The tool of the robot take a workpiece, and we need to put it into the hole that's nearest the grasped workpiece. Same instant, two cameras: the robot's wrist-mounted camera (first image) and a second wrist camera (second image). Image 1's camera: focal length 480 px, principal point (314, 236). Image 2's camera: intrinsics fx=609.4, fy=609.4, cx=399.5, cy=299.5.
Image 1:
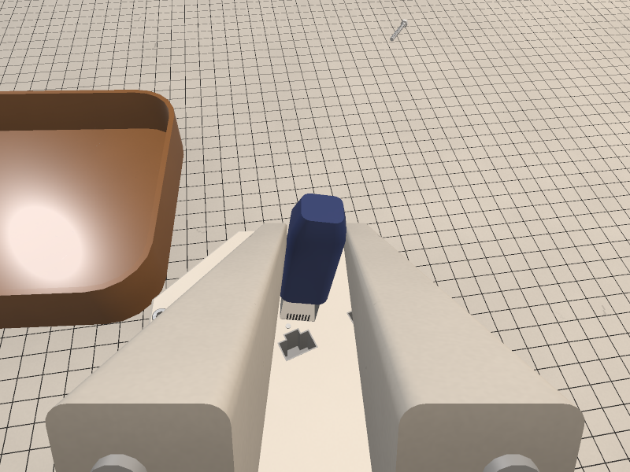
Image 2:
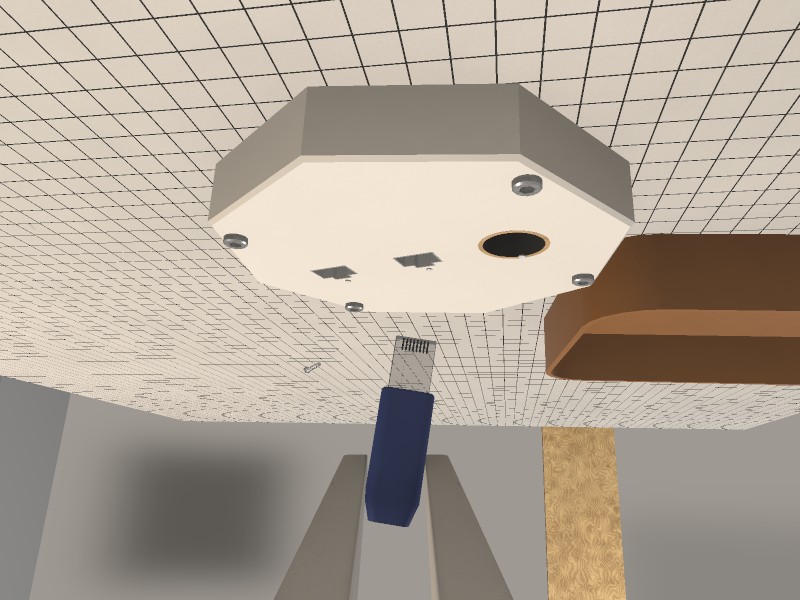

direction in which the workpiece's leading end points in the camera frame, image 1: [-0.16, 0.65, 0.74]
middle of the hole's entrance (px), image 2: (417, 259)
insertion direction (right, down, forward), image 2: [0.03, -0.95, 0.31]
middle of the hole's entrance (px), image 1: (297, 345)
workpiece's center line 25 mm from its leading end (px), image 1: (308, 267)
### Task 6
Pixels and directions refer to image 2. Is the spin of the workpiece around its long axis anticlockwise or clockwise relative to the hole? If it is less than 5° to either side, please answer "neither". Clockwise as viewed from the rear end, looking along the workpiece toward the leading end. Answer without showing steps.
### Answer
clockwise
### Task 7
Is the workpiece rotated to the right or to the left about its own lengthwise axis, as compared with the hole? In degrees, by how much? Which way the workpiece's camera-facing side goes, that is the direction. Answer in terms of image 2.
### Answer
26° right
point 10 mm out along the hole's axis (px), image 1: (297, 333)
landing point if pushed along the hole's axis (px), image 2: (418, 260)
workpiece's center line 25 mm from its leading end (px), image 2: (402, 427)
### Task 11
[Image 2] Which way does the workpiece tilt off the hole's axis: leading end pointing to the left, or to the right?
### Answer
right
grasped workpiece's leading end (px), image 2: (416, 340)
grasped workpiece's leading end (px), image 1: (297, 312)
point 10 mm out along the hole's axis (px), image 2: (416, 291)
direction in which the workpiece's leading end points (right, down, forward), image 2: [0.16, -0.96, 0.24]
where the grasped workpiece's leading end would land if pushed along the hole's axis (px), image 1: (297, 343)
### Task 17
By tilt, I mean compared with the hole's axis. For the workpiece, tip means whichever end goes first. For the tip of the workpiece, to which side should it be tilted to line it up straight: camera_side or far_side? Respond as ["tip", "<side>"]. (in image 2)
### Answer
["tip", "far_side"]
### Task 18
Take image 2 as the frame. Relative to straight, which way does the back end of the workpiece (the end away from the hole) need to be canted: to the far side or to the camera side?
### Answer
Camera side
